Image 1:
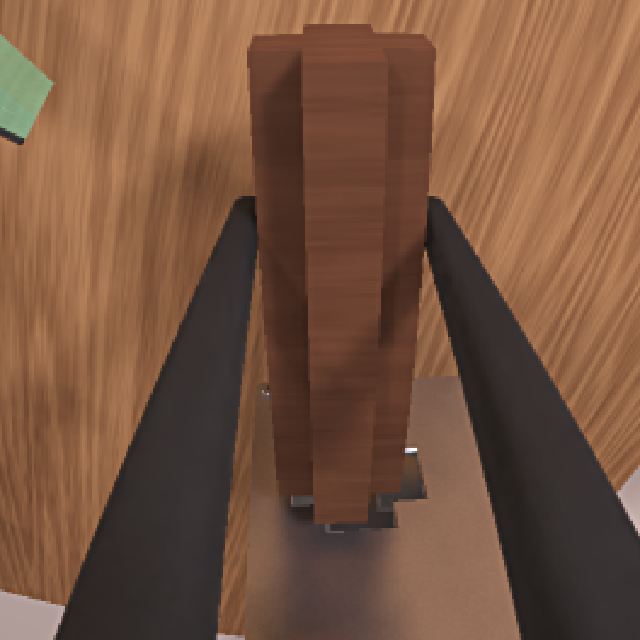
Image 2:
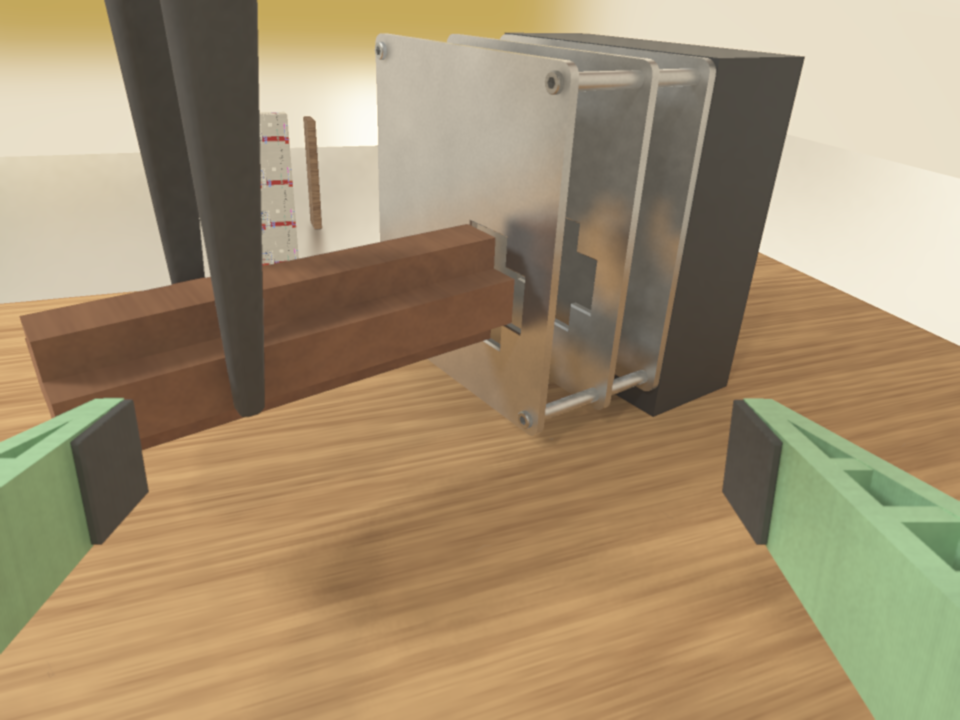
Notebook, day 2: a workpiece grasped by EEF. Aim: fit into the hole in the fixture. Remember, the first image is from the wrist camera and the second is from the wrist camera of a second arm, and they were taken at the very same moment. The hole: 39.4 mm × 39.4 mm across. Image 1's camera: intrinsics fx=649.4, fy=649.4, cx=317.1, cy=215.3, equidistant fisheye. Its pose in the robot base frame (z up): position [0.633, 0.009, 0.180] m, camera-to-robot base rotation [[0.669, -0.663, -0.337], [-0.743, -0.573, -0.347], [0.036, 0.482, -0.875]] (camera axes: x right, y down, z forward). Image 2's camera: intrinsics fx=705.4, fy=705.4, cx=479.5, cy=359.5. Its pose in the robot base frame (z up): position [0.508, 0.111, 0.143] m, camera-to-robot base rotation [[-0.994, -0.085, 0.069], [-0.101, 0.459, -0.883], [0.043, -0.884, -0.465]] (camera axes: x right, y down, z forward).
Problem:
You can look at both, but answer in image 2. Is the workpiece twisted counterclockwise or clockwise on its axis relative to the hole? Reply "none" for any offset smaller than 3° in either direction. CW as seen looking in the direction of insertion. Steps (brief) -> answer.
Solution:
Across its tip, its midline runs from (477, 330) to (481, 230)
Matched to the hole, that would run from (477, 330) to (480, 230)
So it's rolled about 1° clockwise
=> none

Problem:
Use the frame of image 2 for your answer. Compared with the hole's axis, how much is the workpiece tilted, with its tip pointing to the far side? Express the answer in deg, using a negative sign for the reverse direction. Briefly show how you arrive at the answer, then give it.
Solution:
Tip at (479, 282)
50 mm back along its center line: (338, 319)
If it were straight, that would be at (336, 314)
The difference has a component of 0.4 px to the near side
At about 1.35 px/mm, that's 0.4 / 1.35 = 0.3 mm
Its tail end leans asin(0.3 / 50) = 0° that way
=> 0

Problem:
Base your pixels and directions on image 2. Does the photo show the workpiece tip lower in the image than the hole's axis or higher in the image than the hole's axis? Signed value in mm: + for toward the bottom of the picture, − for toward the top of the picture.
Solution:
-1.7

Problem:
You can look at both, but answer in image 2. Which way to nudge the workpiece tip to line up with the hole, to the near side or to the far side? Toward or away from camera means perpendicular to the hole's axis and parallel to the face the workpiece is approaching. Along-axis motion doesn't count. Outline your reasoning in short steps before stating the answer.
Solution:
Image 2: tip at (479, 282), hole at (484, 286)
Image 1: tip at (338, 475), hole at (357, 476)
Let g be the gap along the axis, d the offset away from image 2's camera, and s the offset downward in image 2
s ≈ -1.7 mm
In image 2 it looks 1.6 mm out along the axis: 0.83 g + 0.56 d = 1.6
In image 1 it looks -5.4 mm across the axis (right is positive): 0.83 d - 0.56 s = -5.4
Solving: g = 7.1 mm, d = -7.7 mm
=> Far side
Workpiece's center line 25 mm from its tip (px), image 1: (339, 416)
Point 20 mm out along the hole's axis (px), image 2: (434, 297)
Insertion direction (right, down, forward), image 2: [0.81, -0.24, 0.53]
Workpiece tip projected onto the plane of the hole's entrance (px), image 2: (496, 278)
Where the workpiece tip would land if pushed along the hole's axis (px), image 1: (338, 489)

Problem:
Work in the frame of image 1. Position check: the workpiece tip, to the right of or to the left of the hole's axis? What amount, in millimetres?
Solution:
Left, 5.5 mm

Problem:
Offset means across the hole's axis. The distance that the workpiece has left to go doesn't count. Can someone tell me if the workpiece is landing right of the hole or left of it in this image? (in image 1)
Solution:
It's landing left of it.
